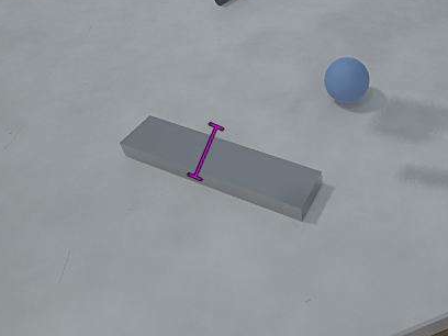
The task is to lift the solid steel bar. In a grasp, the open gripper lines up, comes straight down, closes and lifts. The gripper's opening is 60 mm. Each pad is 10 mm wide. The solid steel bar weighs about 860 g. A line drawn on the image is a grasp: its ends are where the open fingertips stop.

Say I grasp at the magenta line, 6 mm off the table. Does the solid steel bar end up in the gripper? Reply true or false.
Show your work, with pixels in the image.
Open fingertips: [194, 176] and [216, 126]
Way in: a finger hits the solid steel bar at [197, 169].
Answer: false
